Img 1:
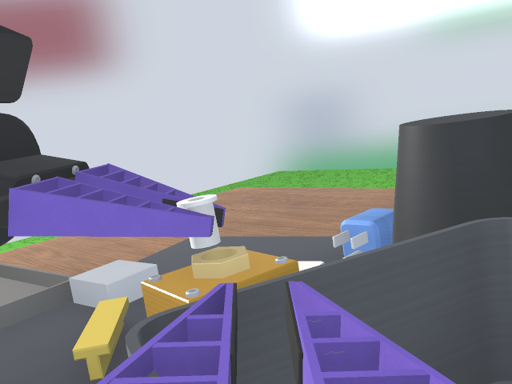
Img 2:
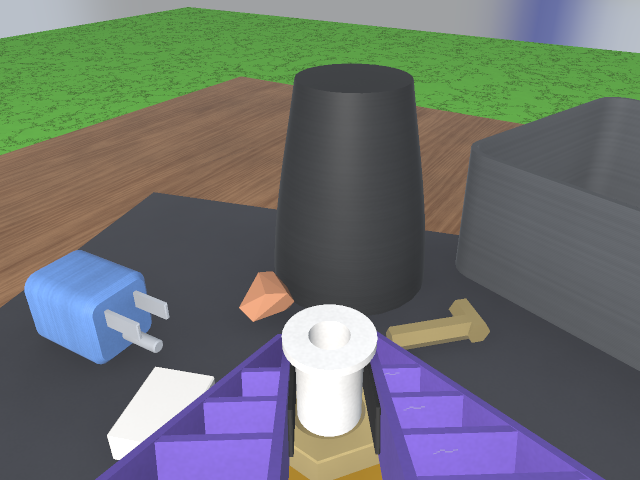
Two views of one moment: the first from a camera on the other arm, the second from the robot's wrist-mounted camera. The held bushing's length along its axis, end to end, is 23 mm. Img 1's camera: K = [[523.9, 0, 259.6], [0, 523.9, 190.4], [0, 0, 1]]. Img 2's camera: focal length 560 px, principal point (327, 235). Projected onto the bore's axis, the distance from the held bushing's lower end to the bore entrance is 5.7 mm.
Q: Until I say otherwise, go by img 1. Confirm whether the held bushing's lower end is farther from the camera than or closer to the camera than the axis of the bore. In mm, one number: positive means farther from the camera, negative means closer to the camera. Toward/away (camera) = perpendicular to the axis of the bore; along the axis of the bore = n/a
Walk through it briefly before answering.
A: Img 1: bottom at (206, 244), bore at (219, 254)
Img 2: bottom at (329, 409), bore at (327, 408)
Let g be the gap along the axis, d the offset away from img 1's camera, and s the offset to the right in img 1
s ≈ -5.4 mm
In img 1 it looks 6.0 mm out along the axis: 0.97 g + 0.25 d = 6.0
In img 2 it looks 0.4 mm across the axis (right is positive): -0.93 d - 0.38 s = 0.4
Solving: g = 5.7 mm, d = 1.8 mm
Answer: 1.8
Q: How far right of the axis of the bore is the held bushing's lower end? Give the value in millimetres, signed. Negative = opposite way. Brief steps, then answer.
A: Bottom at (206, 244), bore at (219, 254)
Gap along the axis ≈ 5.7 mm
Pushed straight in, it lands at (207, 255)
Its miss has a component of 11.2 px left
Scale that way ≈ 2.06 px/mm
Offset = 11.2 / 2.06 = 5.4 mm
Answer: -5.4
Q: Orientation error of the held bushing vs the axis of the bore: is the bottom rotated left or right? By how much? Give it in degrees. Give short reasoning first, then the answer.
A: Bottom at (206, 244)
20 mm back along its center line: (197, 204)
If it were straight, that would be at (199, 204)
The difference has a component of 1.7 px left
At about 2.09 px/mm, that's 1.7 / 2.09 = 0.8 mm
Its tail end leans asin(0.8 / 20) = 2° that way, so its bottom points right
Answer: Right, 2 degrees
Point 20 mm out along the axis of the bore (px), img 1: (212, 214)
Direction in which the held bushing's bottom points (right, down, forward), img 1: [0.19, 0.97, 0.14]
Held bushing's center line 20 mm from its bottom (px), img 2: (329, 344)
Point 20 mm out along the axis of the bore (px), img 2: (327, 344)
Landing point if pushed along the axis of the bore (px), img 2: (329, 427)
